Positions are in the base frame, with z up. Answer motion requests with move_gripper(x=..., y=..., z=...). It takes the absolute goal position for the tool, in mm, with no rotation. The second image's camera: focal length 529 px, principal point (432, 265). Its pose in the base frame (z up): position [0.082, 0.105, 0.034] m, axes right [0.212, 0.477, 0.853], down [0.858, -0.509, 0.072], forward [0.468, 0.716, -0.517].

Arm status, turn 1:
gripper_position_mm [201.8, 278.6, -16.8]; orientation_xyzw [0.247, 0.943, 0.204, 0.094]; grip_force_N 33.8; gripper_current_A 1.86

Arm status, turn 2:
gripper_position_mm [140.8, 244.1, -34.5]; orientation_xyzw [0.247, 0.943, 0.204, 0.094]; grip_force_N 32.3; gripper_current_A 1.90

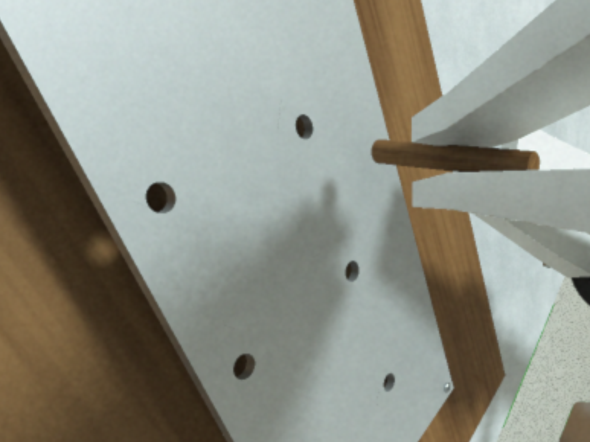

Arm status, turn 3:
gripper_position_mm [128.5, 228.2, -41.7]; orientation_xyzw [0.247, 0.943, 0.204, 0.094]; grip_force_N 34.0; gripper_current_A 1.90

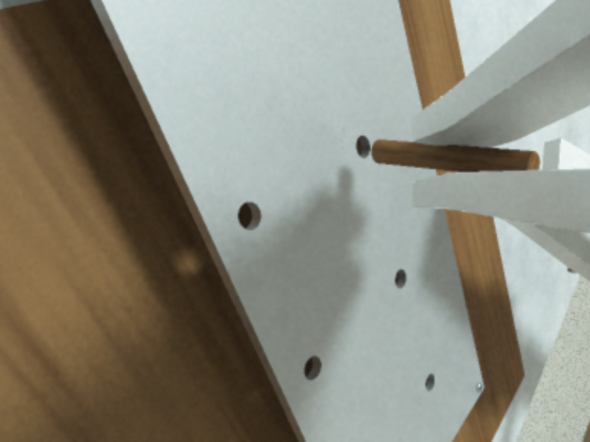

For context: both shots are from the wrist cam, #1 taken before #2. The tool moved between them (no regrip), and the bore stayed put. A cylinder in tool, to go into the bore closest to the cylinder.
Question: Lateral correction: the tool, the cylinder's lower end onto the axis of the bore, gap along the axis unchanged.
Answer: move_gripper(x=129.7, y=237.0, z=-41.7)
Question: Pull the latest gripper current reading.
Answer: 1.90 A
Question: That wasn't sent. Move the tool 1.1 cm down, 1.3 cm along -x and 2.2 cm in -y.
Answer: move_gripper(x=115.5, y=206.2, z=-52.7)
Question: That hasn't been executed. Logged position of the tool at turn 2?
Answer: [140.8, 244.1, -34.5]
